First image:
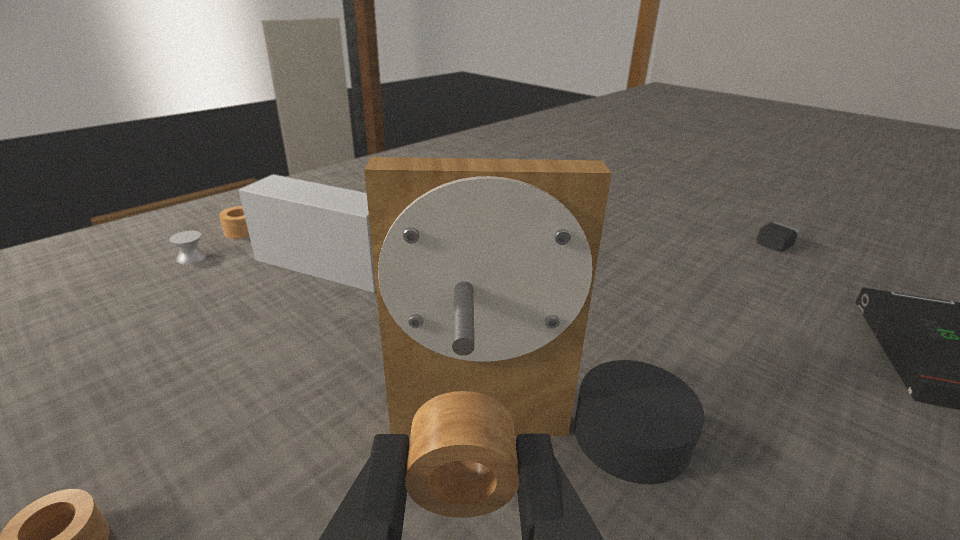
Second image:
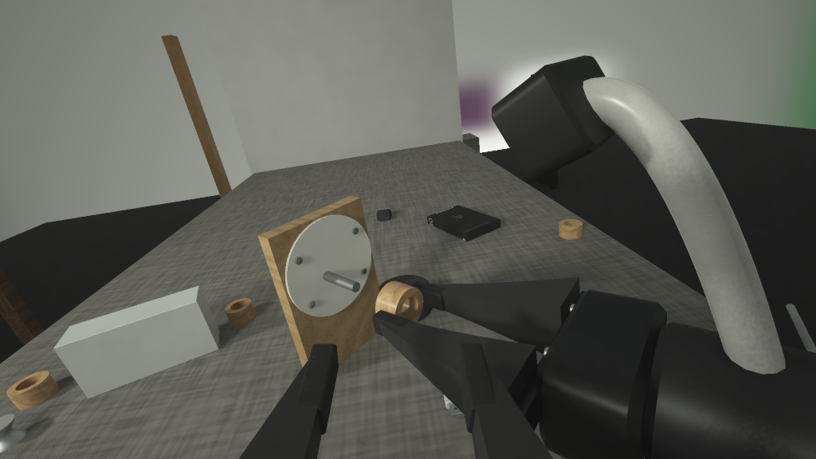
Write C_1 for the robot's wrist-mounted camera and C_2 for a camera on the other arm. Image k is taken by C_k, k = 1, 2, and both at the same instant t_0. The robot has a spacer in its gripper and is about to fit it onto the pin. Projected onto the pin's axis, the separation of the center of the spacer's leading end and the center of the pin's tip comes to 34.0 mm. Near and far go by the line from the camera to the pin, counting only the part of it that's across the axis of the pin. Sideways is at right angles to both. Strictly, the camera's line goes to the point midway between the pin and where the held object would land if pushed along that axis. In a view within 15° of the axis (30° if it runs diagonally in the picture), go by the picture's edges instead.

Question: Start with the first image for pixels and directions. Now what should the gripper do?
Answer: It's lined up and straight, so push it straight on.
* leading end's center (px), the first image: (462, 427)
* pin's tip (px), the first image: (463, 346)
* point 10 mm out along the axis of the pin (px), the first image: (463, 367)
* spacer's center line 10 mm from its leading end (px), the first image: (462, 457)
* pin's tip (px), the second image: (356, 287)
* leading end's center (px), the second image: (390, 301)
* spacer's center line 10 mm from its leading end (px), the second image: (400, 305)
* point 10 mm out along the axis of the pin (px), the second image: (365, 290)
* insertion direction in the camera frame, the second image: [-0.76, -0.15, 0.63]
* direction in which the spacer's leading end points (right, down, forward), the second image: [-0.76, -0.15, 0.63]
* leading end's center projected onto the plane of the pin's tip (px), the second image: (356, 288)
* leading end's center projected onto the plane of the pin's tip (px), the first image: (463, 348)
